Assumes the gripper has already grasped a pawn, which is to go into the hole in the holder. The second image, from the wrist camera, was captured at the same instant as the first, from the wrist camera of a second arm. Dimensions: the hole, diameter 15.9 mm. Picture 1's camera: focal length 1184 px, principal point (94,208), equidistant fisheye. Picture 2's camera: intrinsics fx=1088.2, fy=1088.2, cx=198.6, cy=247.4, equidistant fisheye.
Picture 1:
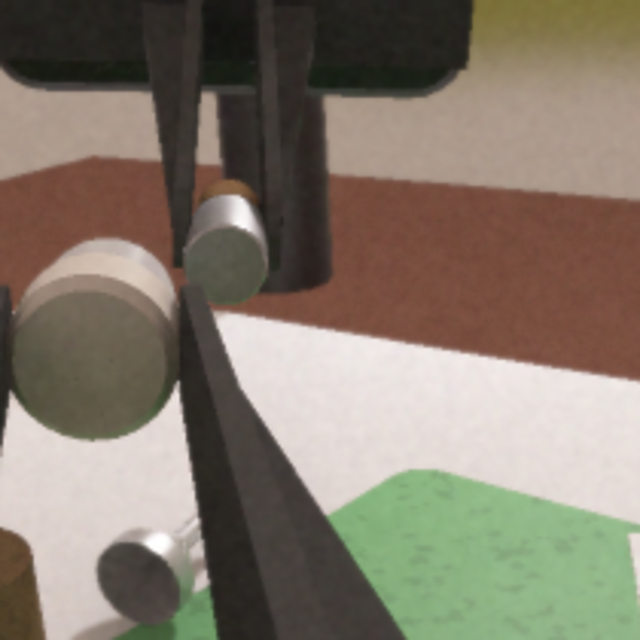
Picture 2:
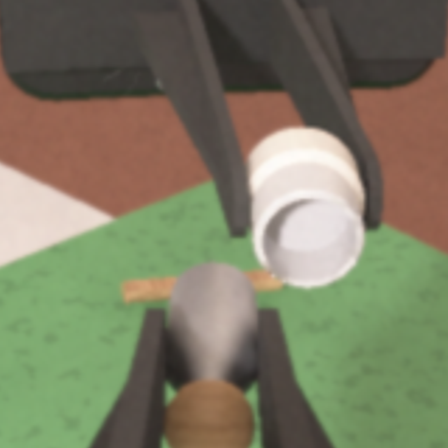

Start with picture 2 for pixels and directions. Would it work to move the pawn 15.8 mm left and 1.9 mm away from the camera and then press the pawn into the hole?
No. That move goes the wrong way. Move the pawn 15.8 mm right and 1.9 mm away from the camera. Then slide it straight in.
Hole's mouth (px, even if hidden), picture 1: (108,302)
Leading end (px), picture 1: (225,266)
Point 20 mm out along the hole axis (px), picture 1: (121,262)
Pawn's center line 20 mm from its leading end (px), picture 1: (227,230)
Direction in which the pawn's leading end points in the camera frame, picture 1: [-0.13, 0.25, -0.96]
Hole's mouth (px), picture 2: (309,240)
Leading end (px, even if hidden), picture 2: (213,298)
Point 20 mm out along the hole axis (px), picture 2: (319,305)
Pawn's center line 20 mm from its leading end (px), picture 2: (211,374)
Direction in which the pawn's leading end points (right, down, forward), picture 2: [0.03, -0.47, 0.88]
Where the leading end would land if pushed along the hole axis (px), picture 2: (213,238)
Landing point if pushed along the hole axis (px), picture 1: (224,303)

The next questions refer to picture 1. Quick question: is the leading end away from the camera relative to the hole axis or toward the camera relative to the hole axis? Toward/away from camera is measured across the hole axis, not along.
Toward
